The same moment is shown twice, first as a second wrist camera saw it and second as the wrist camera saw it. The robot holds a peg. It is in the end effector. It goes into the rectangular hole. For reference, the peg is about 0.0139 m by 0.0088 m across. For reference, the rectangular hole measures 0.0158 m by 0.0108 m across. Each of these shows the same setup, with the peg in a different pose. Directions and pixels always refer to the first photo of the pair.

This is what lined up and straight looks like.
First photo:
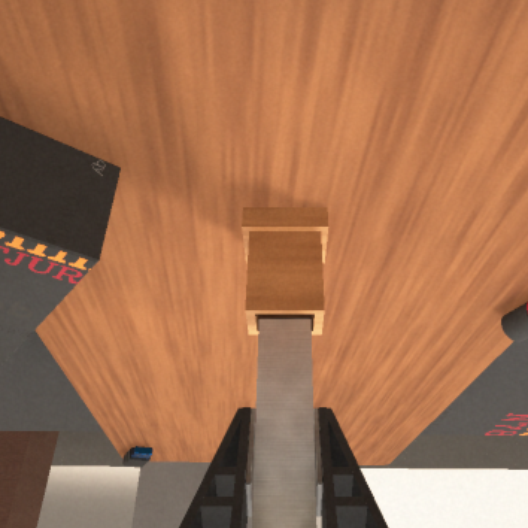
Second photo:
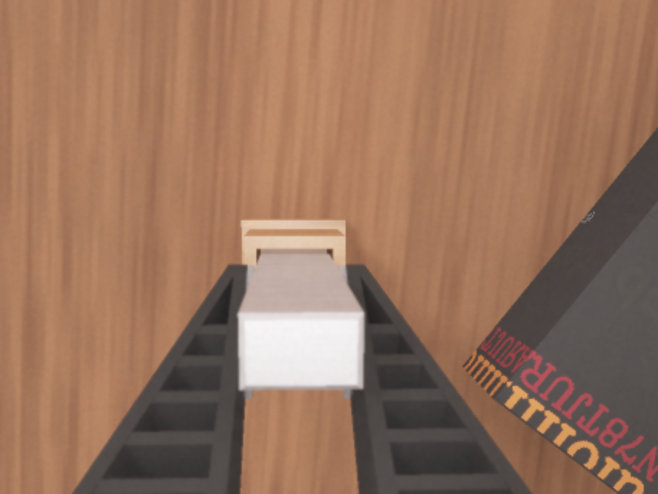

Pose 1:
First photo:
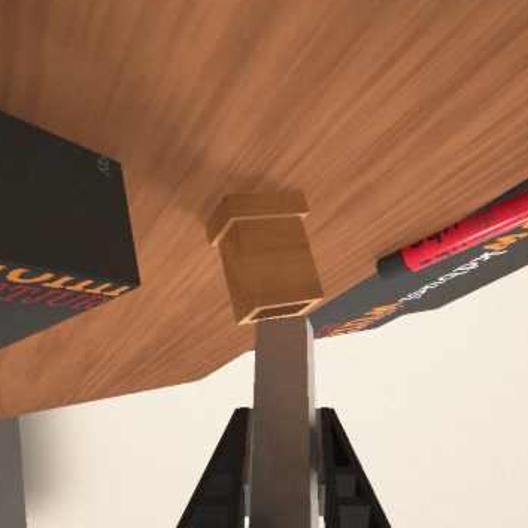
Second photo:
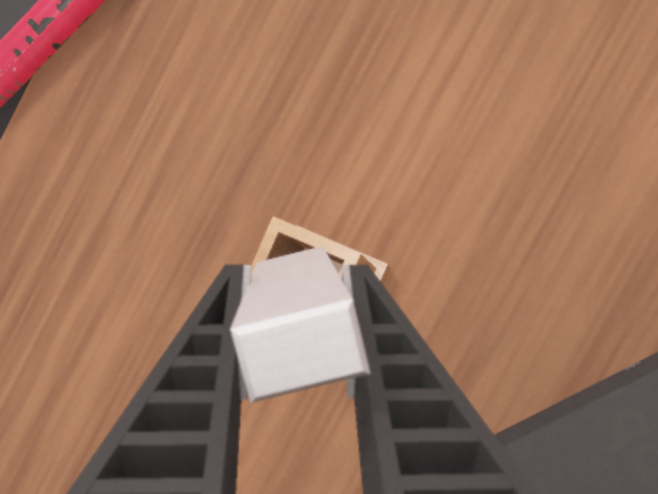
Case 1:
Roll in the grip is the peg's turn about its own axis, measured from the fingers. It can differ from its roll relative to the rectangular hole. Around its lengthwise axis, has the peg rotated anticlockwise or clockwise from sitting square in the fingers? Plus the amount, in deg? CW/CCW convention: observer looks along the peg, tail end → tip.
anticlockwise, 14°
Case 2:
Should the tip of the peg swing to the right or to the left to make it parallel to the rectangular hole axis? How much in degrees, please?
left, 14°
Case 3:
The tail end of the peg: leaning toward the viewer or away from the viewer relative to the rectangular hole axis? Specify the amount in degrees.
toward, 15°
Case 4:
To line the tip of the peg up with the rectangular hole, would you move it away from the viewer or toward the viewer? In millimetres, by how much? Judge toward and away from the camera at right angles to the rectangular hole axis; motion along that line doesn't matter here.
away, 1.7 mm
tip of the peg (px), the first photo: (285, 323)
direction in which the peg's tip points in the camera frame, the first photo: [0.00, -0.81, 0.59]

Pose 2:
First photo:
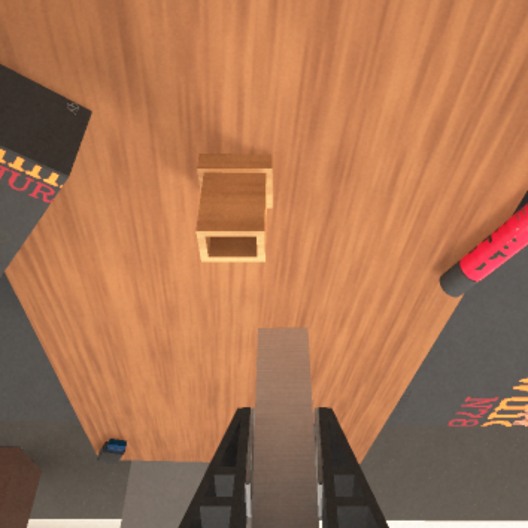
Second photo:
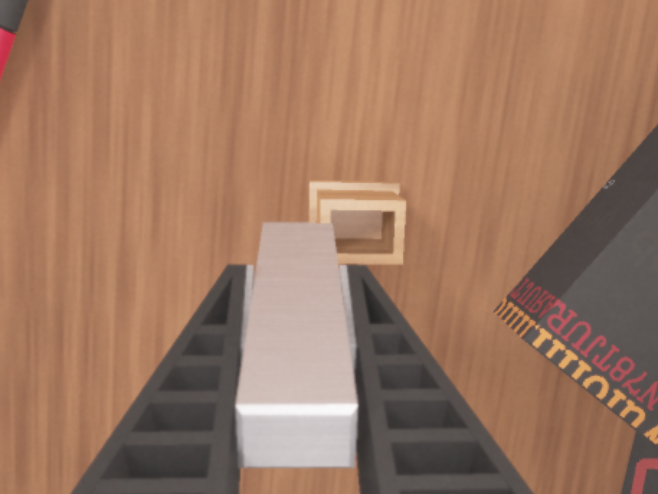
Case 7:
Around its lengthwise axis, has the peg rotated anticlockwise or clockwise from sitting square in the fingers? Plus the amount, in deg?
0°
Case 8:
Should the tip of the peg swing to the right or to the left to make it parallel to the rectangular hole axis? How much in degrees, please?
0°
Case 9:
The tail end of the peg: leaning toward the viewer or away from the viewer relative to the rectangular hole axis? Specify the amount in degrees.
toward, 10°
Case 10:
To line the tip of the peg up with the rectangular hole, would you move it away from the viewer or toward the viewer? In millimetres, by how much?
toward, 1.4 mm
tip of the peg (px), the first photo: (283, 336)
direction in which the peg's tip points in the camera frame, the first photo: [-0.02, -0.63, 0.77]

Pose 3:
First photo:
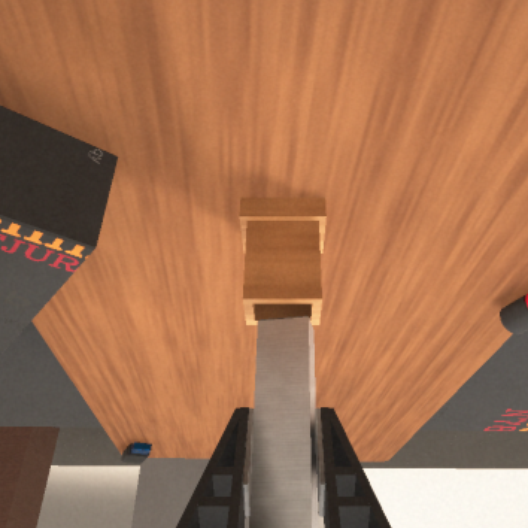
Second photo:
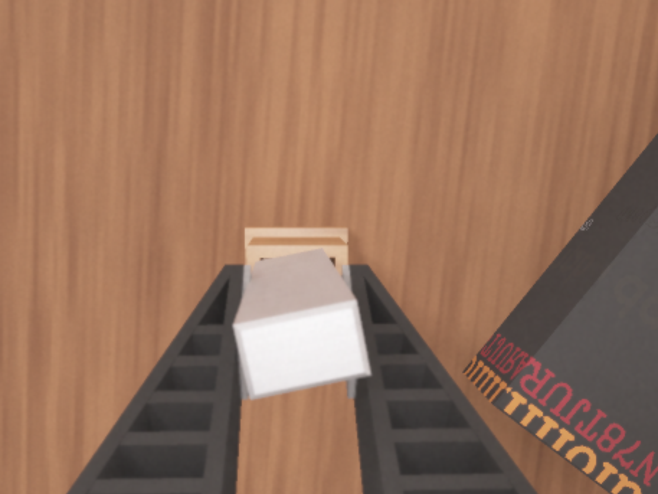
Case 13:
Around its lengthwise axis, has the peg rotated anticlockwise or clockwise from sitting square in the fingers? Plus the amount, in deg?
anticlockwise, 11°
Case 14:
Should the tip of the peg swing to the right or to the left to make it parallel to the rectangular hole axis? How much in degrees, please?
0°
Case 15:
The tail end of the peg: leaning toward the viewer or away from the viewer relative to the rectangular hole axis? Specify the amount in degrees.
0°
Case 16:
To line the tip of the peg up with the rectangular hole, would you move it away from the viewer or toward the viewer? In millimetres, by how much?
toward, 1.9 mm
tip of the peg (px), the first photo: (286, 323)
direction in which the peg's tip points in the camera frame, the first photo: [0.01, -0.81, 0.59]

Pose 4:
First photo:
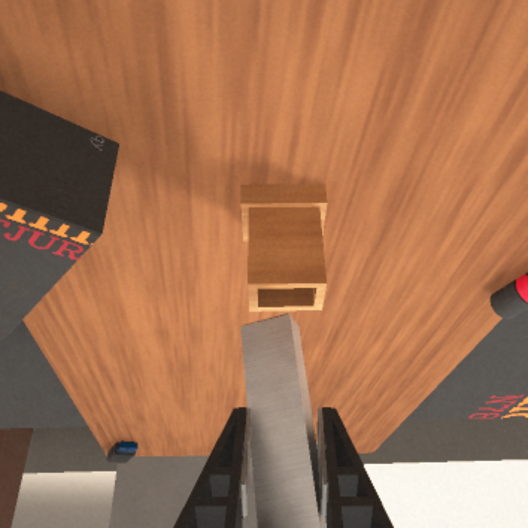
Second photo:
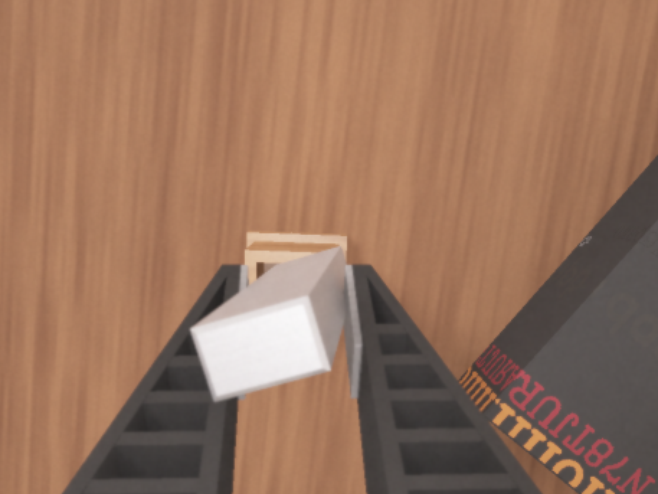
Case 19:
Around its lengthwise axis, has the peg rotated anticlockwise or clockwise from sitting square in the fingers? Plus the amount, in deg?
anticlockwise, 17°
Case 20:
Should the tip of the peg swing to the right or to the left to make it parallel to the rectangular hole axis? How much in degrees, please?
right, 5°
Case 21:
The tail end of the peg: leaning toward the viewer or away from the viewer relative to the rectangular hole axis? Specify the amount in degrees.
0°
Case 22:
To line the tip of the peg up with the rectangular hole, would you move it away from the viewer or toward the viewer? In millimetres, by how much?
toward, 3.6 mm
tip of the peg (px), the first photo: (269, 324)
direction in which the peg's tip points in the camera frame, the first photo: [-0.13, -0.80, 0.58]
